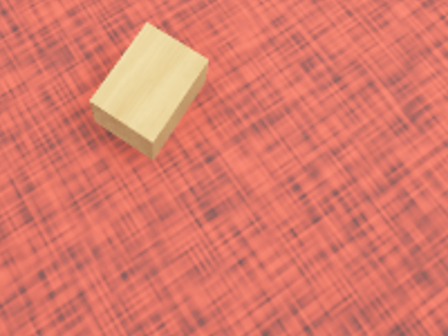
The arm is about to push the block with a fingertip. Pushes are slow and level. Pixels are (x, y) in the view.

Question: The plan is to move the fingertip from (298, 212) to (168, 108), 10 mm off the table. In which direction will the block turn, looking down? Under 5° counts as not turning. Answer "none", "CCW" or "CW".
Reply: none
